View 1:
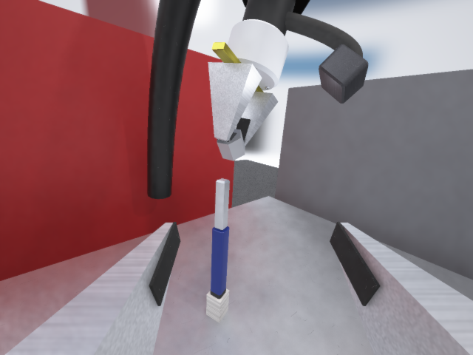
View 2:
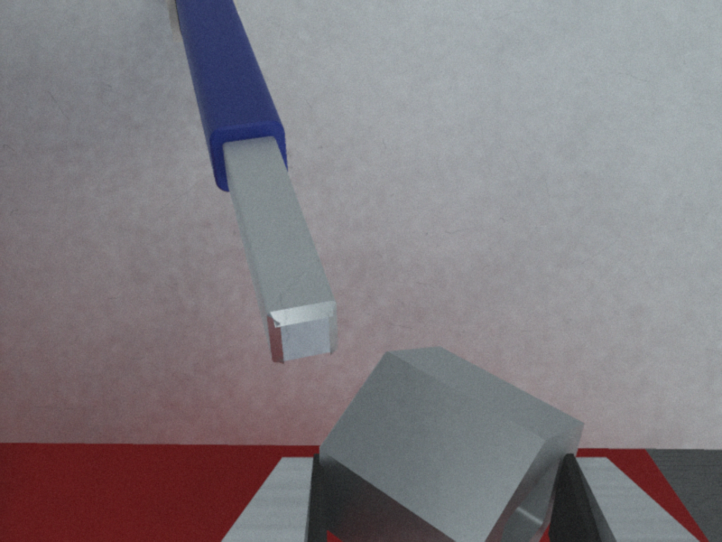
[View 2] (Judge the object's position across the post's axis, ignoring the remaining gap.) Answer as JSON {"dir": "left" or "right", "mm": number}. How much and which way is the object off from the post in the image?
{"dir": "right", "mm": 6.4}
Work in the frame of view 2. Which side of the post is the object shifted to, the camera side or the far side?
The camera side, 14.3 mm.
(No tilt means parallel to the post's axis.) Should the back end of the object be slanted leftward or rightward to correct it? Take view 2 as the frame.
It should be slanted leftward.
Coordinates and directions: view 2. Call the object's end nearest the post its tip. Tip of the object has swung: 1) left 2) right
1
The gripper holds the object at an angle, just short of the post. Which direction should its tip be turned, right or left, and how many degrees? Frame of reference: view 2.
Right, 35 degrees
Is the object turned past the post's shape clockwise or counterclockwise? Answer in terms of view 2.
clockwise
